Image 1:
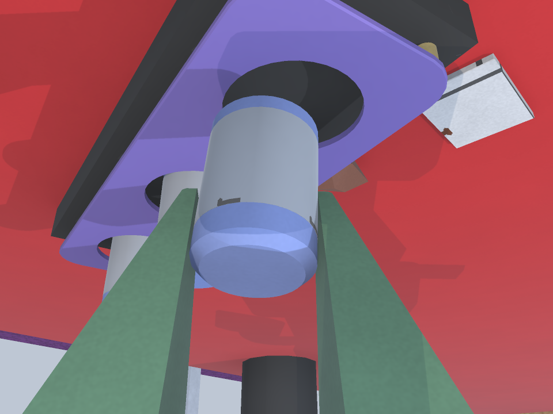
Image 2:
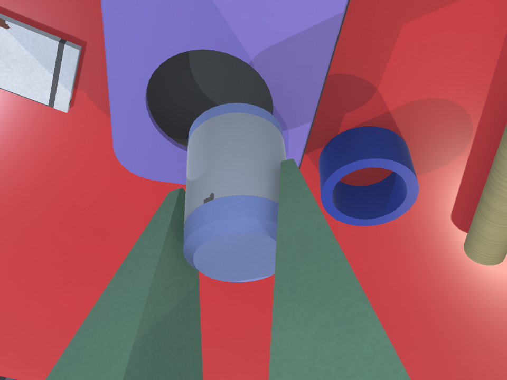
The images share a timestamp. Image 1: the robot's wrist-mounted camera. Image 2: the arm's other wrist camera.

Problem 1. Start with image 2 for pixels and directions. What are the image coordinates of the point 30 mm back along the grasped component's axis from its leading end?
(240, 237)
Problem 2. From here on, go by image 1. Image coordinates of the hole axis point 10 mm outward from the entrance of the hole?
(293, 147)
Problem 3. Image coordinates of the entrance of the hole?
(292, 111)
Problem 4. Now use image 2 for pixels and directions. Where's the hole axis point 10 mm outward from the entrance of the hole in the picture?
(204, 132)
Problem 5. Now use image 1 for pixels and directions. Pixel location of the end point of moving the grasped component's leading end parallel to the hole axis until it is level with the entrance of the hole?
(265, 99)
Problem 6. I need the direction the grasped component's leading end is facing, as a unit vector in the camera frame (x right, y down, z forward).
[0.06, -0.80, 0.59]
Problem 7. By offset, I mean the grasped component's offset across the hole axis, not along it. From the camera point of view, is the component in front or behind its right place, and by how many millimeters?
In front, 4.3 mm
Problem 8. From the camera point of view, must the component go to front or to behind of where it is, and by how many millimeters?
To behind, 4.3 mm
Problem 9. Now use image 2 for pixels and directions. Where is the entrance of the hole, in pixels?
(209, 108)
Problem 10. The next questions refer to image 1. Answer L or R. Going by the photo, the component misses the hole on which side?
L
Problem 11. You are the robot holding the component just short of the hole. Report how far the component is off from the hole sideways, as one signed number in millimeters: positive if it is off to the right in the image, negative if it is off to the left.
-6.1 mm
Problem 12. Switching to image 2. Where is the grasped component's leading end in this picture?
(235, 133)
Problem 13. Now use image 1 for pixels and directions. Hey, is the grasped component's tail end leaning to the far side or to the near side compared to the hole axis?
Near side
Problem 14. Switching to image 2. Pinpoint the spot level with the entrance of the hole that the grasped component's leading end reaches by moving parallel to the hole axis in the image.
(238, 113)
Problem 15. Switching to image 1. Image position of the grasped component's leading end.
(265, 129)
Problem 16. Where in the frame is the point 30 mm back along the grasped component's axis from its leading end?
(254, 248)
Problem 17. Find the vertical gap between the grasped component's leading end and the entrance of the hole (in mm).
8.4 mm
